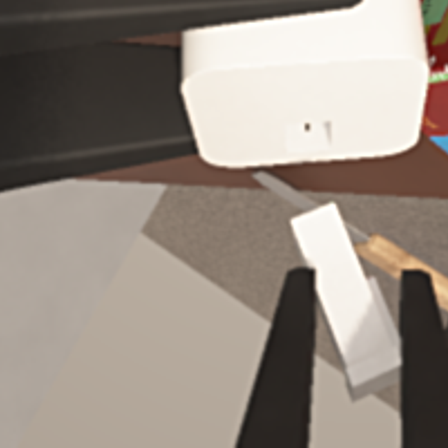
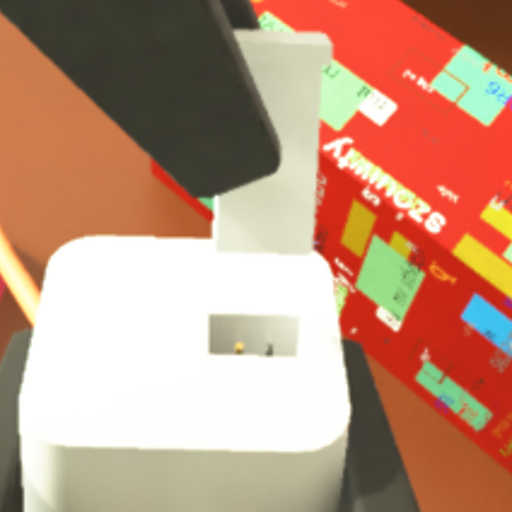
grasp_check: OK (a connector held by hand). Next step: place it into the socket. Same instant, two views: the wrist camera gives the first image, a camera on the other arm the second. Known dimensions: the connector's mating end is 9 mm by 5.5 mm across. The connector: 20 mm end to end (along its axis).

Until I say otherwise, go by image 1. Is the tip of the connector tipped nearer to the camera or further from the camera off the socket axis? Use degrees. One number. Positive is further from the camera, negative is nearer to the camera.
0
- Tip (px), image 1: [312, 221]
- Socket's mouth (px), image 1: [308, 137]
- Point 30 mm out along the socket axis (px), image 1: [322, 388]
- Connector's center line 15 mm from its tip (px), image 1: [359, 340]
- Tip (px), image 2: [261, 245]
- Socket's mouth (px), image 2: [255, 334]
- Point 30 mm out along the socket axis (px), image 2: [273, 70]
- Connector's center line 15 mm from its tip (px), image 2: [269, 90]
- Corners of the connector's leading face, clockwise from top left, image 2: [213, 233], [305, 236], [311, 257], [214, 254]
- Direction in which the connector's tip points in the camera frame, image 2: [-0.05, 0.99, 0.11]
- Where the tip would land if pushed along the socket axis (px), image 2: [255, 334]
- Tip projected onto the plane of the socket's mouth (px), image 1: [308, 137]
